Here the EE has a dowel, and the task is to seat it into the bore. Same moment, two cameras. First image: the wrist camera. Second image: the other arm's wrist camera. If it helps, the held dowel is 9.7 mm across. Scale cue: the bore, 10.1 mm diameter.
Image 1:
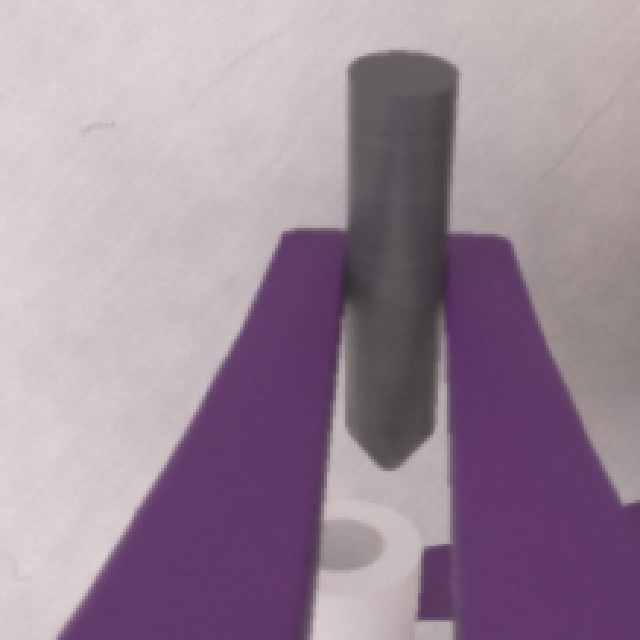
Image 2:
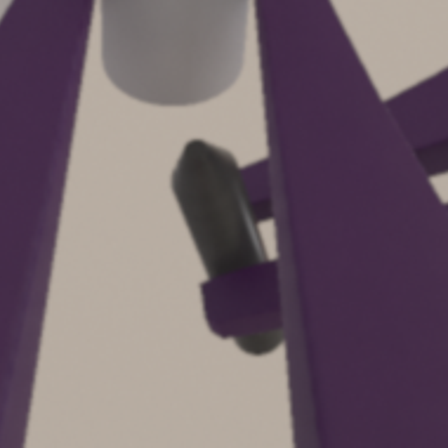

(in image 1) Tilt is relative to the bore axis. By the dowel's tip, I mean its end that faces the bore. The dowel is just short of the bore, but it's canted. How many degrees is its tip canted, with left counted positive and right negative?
-2°
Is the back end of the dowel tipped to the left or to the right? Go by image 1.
left
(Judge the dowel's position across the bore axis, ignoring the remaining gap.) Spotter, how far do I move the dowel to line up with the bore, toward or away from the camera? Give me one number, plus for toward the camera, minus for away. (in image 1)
-2.7 mm
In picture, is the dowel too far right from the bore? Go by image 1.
Yes
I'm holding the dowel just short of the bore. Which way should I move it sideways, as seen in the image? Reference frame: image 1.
Left.
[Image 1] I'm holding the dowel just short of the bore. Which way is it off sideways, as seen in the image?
Right.
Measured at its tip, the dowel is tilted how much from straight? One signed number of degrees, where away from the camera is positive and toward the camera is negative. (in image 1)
+16°
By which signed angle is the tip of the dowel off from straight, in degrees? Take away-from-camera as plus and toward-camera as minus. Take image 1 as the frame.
+16°
